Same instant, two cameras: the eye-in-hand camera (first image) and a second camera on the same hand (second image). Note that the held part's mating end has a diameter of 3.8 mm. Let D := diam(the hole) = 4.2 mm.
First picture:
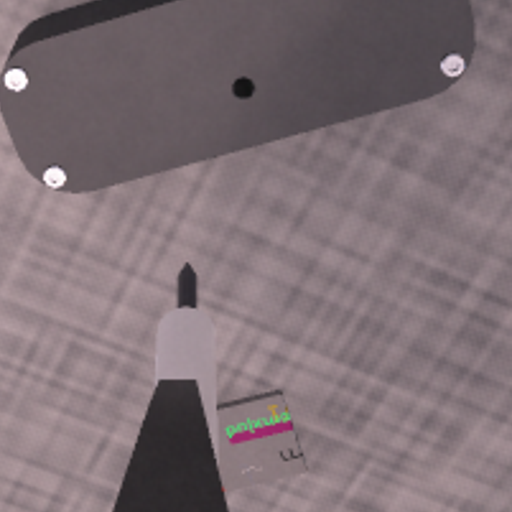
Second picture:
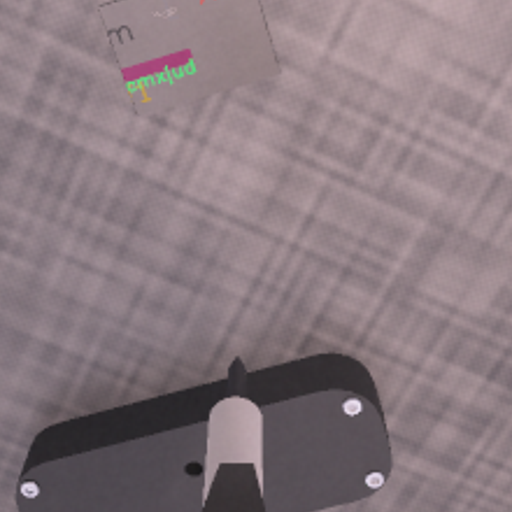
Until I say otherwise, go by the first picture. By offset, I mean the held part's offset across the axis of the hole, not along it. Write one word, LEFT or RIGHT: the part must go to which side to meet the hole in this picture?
RIGHT

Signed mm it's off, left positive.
11.8 mm

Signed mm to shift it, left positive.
-11.8 mm

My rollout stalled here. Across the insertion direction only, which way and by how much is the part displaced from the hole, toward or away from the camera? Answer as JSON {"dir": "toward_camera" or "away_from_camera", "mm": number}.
{"dir": "away_from_camera", "mm": 33.8}

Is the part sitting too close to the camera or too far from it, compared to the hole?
Too far

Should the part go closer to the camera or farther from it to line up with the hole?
Closer
